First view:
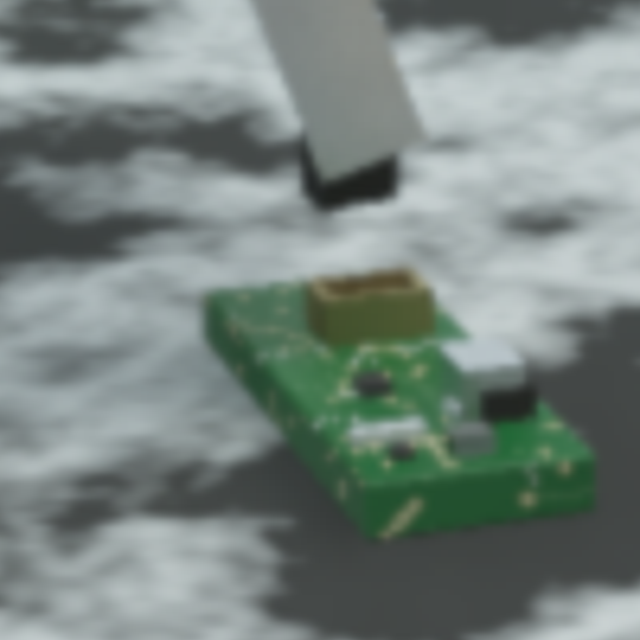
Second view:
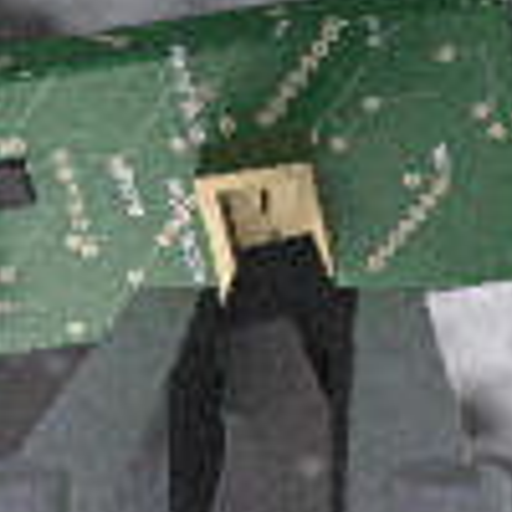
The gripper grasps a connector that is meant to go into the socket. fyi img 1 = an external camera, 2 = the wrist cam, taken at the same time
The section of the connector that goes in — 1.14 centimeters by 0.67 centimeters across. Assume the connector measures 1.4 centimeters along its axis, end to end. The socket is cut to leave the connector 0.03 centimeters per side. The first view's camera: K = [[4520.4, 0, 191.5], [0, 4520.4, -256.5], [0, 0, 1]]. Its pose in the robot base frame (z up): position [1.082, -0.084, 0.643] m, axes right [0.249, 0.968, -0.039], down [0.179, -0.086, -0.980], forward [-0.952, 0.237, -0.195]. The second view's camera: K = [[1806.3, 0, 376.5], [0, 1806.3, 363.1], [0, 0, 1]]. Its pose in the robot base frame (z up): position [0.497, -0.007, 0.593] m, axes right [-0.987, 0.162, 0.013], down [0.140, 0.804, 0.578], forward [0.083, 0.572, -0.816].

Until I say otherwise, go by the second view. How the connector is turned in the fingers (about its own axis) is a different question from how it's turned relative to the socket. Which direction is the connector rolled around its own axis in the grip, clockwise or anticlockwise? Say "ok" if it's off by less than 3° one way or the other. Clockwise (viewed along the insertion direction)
Anticlockwise
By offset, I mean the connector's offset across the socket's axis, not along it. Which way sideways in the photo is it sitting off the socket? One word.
right
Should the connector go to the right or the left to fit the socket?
It should go to the left.
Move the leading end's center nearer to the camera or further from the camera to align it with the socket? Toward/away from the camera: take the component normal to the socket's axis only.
Further
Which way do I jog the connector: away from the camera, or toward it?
away
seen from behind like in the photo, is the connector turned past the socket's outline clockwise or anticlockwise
anticlockwise
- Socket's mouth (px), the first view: [368, 282]
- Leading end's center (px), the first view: [350, 199]
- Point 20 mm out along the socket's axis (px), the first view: [363, 140]
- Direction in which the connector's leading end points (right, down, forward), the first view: [0.02, 0.95, 0.30]
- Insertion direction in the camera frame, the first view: [0.04, 0.98, 0.20]
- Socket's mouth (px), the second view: [268, 242]
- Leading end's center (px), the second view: [299, 291]
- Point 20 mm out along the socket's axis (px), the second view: [259, 369]
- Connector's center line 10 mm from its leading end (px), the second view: [283, 359]
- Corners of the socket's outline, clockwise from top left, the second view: [215, 192], [294, 180], [318, 291], [242, 302]
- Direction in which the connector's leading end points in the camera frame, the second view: [0.10, -0.59, 0.80]
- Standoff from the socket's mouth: 10.9 mm
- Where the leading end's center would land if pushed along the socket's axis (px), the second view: [301, 226]
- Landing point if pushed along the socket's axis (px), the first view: [353, 276]
